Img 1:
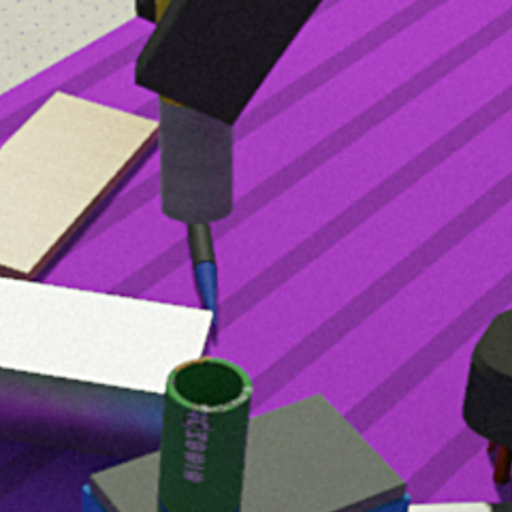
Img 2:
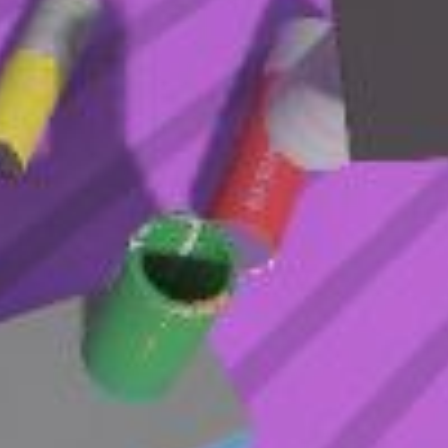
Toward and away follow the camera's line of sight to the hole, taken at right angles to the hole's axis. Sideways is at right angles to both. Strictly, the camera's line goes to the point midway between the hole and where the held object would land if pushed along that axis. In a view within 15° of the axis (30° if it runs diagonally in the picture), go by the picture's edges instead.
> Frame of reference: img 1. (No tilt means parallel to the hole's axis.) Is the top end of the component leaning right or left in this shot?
Left.
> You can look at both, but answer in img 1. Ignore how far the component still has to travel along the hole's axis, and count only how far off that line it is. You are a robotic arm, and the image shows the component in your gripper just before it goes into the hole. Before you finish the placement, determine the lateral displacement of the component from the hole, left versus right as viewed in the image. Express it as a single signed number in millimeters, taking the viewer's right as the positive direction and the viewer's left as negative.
-5.1 mm
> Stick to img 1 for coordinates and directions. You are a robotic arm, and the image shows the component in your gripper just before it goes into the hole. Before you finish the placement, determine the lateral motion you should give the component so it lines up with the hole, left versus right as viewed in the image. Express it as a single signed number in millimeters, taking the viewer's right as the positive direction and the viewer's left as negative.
+5.1 mm
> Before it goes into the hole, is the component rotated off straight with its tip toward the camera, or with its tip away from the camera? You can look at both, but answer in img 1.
It's rotated with its tip toward the camera.
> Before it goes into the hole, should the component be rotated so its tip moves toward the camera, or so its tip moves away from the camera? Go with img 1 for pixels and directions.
It should be rotated so its tip moves away from the camera.
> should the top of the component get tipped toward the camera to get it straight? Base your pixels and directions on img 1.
yes
